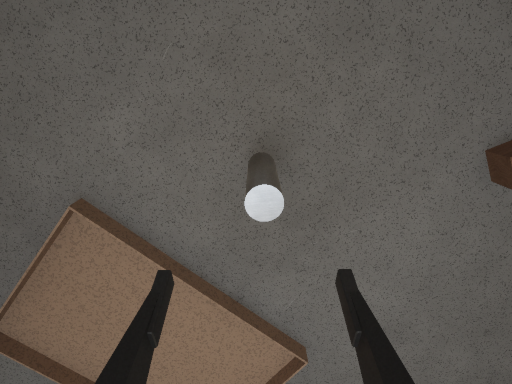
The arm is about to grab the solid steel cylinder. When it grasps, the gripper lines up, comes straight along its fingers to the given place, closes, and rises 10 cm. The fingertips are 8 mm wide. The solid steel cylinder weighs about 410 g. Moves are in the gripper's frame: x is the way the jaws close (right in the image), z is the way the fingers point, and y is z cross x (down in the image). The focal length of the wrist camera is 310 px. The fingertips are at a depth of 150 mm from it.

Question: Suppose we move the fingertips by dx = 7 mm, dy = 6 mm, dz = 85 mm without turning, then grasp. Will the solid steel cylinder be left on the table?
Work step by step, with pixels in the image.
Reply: Open fingertips: (210, 190) and (319, 190)
Their height above the table: 76 mm
Way in: clear.
The fingers overlap it by 27 mm from their tips.
Width at the pads: 25 mm
Once gripped, the pads press on it head-on.
Weight: about 410 g
Center of mass: (262, 180)
The pads can hold that.
Answer: No

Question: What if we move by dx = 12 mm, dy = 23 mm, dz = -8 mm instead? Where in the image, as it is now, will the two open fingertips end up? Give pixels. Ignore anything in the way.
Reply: (200, 320) and (357, 319)

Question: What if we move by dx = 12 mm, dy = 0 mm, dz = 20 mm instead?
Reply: (204, 247) and (350, 247)
